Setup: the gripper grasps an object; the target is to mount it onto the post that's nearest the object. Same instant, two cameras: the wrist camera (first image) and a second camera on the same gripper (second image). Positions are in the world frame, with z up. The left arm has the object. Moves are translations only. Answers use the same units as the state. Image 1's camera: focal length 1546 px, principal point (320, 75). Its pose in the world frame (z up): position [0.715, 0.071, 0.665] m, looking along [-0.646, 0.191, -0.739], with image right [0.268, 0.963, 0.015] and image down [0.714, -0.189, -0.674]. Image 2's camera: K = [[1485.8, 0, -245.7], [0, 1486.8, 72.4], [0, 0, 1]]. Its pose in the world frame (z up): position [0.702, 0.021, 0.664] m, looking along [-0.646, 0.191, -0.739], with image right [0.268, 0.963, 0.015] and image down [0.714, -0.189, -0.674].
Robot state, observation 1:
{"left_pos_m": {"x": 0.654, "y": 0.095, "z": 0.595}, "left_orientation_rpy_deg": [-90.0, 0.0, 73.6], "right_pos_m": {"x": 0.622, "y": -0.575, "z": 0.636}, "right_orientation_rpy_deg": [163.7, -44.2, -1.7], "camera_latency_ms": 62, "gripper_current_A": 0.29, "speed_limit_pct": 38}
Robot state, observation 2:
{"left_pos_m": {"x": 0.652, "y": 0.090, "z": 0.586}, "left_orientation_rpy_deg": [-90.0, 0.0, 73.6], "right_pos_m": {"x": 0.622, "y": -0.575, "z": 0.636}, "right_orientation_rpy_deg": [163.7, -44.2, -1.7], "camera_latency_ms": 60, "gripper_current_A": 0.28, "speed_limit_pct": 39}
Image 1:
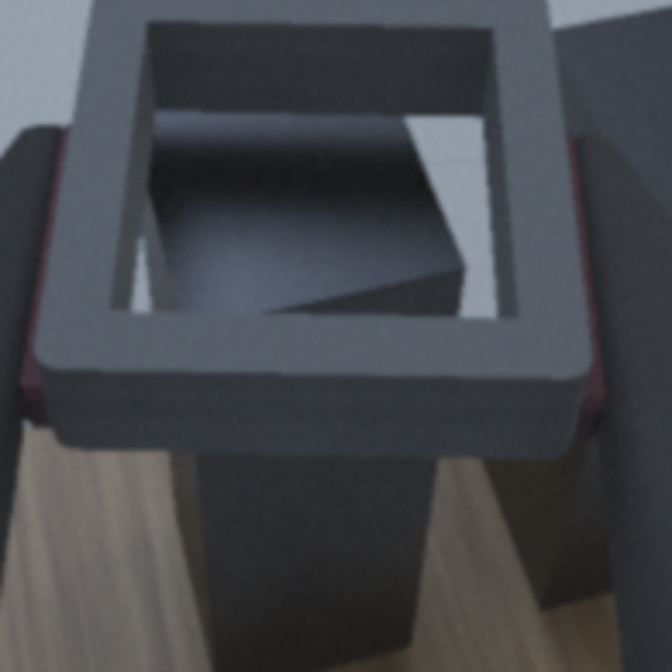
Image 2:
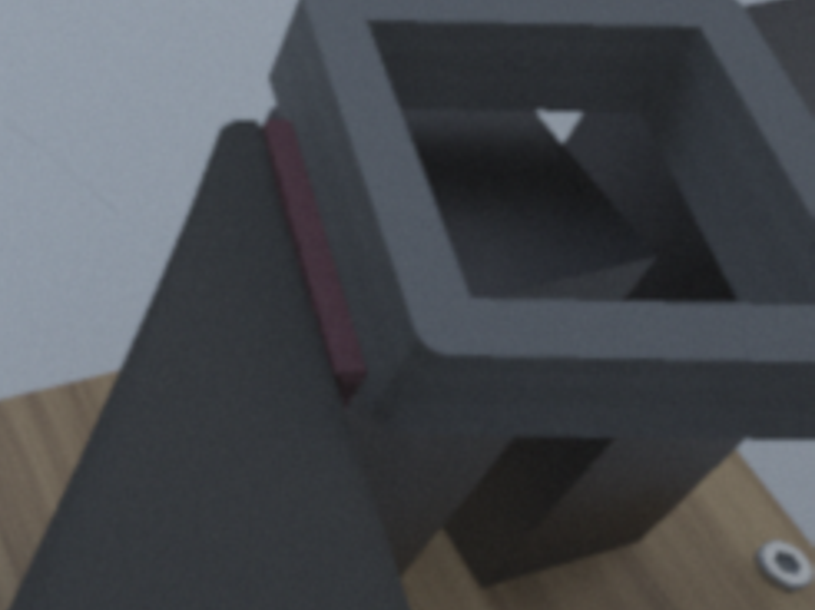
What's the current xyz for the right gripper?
{"x": 0.622, "y": -0.575, "z": 0.636}

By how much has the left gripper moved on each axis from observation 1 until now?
{"x": -0.002, "y": -0.005, "z": -0.009}

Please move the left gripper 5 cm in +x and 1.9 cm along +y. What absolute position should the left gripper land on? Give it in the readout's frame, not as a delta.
{"x": 0.702, "y": 0.109, "z": 0.586}

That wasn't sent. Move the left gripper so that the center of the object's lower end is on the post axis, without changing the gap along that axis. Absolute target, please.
{"x": 0.644, "y": 0.090, "z": 0.586}
